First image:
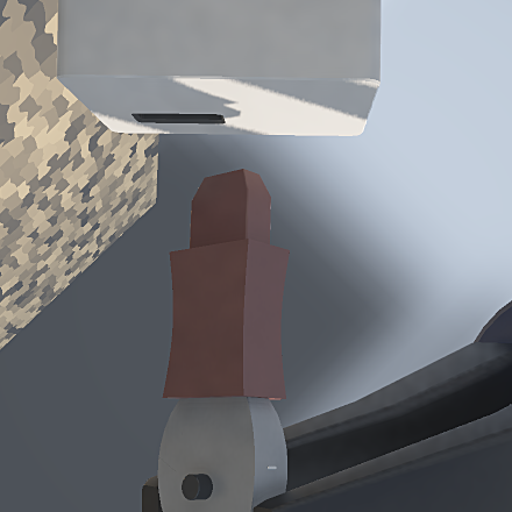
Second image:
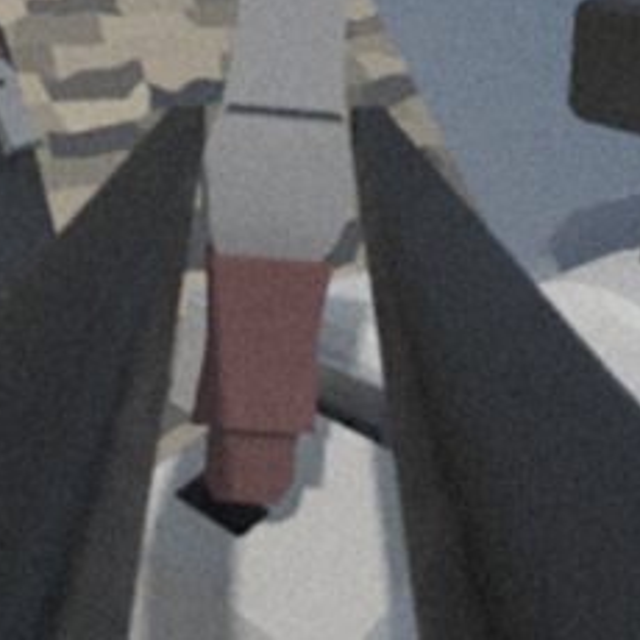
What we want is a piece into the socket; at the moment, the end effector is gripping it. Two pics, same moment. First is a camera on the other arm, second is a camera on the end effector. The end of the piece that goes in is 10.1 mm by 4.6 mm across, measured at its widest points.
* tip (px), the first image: (231, 176)
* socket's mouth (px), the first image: (179, 118)
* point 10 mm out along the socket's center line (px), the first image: (178, 197)
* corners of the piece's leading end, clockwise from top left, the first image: (203, 177), (243, 168), (260, 174), (220, 183)
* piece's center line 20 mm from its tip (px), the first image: (226, 329)
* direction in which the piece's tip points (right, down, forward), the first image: [0.02, -0.98, 0.18]
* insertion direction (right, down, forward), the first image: [0.01, -1.00, 0.03]
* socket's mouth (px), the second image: (221, 502)
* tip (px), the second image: (246, 493)
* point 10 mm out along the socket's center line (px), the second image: (221, 430)
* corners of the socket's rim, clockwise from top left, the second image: (176, 494), (204, 471), (268, 511), (240, 536)
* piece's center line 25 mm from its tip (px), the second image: (266, 281)
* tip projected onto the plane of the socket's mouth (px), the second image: (246, 543)
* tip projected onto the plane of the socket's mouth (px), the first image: (232, 124)

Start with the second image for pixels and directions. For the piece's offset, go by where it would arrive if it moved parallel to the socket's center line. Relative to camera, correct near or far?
Far

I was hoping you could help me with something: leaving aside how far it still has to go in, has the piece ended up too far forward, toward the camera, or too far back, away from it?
forward

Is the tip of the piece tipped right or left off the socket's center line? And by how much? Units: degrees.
5.4 degrees left

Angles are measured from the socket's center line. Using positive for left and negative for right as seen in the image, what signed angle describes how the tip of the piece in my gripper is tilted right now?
5.4°

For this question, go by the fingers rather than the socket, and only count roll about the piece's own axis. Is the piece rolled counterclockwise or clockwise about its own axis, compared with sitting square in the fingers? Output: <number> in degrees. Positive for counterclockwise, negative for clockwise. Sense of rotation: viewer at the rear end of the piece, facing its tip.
0.3

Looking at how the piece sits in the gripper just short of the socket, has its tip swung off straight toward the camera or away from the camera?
Its tip has swung 6.7° toward the camera.

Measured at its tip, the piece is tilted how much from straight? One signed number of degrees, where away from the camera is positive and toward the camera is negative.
-6.7°

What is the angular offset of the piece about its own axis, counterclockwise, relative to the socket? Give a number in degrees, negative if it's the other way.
39.1

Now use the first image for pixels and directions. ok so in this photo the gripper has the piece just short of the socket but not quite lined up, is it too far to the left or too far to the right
too far to the right

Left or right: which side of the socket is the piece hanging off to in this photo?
right
